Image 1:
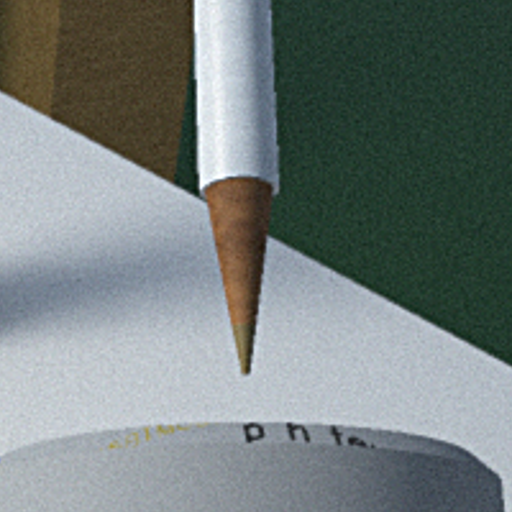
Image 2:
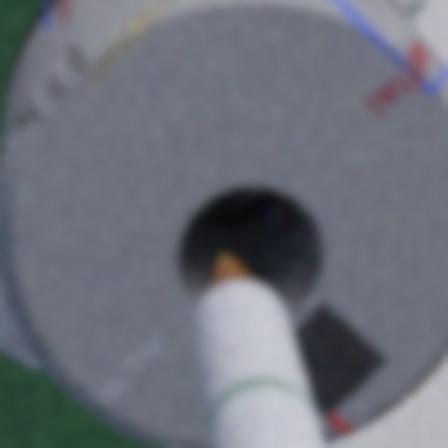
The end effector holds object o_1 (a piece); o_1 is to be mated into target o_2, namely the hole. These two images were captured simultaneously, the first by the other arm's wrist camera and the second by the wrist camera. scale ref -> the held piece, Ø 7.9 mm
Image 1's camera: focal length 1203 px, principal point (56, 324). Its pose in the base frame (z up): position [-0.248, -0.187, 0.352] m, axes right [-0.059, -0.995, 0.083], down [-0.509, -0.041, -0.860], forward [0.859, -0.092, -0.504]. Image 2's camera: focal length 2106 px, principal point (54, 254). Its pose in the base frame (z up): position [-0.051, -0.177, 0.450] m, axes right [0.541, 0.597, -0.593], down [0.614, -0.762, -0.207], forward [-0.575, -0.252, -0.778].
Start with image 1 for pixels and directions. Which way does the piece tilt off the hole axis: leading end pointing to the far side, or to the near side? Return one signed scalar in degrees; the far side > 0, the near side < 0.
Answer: 1
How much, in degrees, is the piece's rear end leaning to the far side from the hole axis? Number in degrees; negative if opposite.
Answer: -1
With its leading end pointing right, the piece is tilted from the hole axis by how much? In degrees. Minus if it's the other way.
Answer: 0
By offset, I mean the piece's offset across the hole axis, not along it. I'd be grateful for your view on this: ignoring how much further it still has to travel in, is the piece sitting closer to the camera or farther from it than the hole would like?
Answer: closer
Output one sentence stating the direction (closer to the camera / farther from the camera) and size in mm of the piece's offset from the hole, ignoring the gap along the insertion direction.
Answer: The piece is 4.1 mm closer to the camera.
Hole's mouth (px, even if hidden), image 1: (240, 475)
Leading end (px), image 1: (245, 374)
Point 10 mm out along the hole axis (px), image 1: (237, 374)
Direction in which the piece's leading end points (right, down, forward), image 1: [-0.01, 0.96, -0.28]
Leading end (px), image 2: (224, 258)
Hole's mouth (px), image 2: (250, 255)
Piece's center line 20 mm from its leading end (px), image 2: (240, 331)
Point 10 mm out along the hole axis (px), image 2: (259, 290)
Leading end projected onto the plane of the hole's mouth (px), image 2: (217, 229)
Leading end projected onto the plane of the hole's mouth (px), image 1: (249, 467)
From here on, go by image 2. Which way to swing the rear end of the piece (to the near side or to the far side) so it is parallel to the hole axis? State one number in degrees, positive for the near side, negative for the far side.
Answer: -1
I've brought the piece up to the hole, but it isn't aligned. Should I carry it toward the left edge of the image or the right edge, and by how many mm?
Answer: The right edge, 2.4 mm
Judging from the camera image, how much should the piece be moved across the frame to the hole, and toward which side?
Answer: 2.4 mm toward the right
